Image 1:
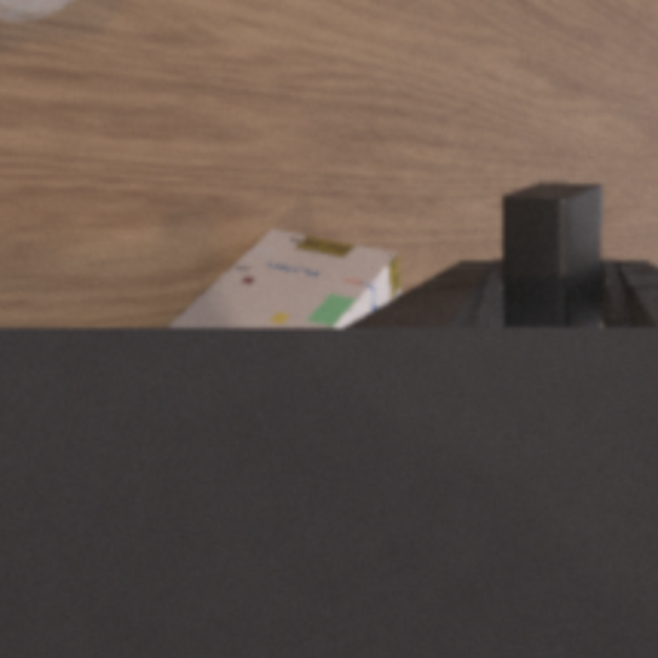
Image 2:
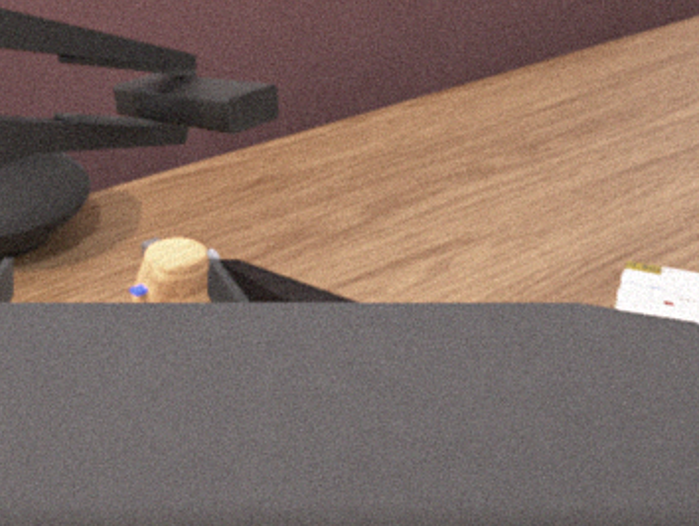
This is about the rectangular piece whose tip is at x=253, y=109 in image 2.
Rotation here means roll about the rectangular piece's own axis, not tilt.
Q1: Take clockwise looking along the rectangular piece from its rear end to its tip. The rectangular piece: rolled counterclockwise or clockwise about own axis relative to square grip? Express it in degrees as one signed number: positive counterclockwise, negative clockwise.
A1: -18
